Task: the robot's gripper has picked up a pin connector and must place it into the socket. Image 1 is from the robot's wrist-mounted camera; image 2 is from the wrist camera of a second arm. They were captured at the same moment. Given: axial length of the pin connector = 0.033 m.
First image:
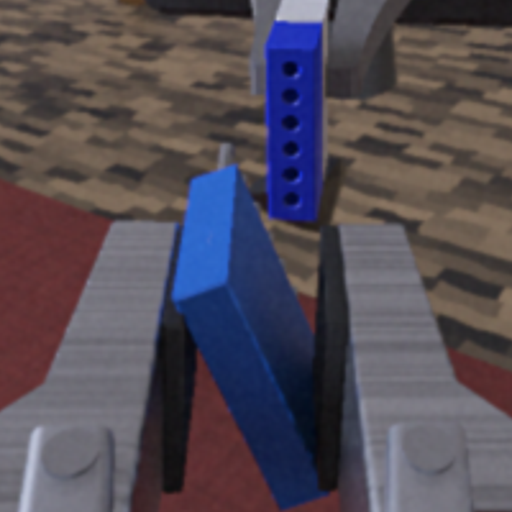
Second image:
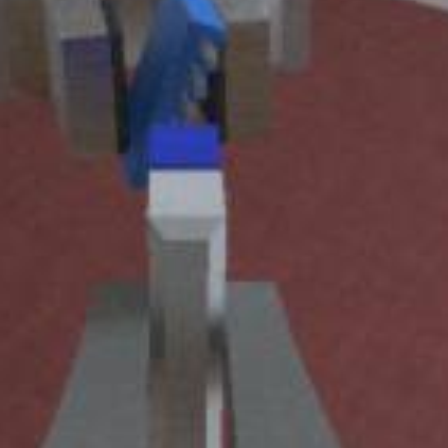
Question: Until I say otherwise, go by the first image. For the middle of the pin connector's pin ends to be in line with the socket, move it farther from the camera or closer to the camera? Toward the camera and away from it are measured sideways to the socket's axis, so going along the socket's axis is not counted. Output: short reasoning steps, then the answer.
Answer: The first image: leading end at (260, 222), socket at (291, 136)
The second image: leading end at (185, 136), socket at (182, 238)
Let g be the gap along the axis, d the offset away from the first image's camera, and s the offset to the right in the first image
s ≈ -1.3 mm
In the first image it looks 12.6 mm out along the axis: 0.51 g + 0.86 d + 0.01 s = 12.6
In the second image it looks 15.7 mm out along the axis: 0.52 g - 0.84 d - 0.17 s = 15.7
Solving: g = 27.3 mm, d = -1.5 mm
=> Farther

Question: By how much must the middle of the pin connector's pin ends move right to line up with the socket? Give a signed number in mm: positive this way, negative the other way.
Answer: +1.3

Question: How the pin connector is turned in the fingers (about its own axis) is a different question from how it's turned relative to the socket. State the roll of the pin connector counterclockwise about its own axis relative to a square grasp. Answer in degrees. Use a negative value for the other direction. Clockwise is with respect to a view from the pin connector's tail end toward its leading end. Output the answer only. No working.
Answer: +23

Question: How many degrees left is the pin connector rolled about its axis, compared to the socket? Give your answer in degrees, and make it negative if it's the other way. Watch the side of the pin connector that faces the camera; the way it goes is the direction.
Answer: +20

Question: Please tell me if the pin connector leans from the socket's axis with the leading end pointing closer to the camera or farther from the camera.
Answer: Farther

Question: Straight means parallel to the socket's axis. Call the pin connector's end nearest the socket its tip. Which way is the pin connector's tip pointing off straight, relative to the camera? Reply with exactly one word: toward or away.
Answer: away
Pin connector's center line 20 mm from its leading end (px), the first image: (257, 320)
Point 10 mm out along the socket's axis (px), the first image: (283, 168)
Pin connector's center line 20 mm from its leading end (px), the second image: (166, 85)
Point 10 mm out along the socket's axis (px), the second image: (181, 201)
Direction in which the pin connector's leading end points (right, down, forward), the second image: [0.14, 0.35, -0.93]
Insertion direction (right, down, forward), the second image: [0.00, 0.35, -0.94]
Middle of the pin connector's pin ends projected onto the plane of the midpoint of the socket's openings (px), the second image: (189, 226)
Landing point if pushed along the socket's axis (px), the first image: (286, 127)

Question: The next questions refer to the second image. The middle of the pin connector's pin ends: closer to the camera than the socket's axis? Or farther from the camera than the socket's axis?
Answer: Closer

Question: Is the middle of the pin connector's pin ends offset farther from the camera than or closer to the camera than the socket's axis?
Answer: Closer

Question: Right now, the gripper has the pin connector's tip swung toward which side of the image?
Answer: Right
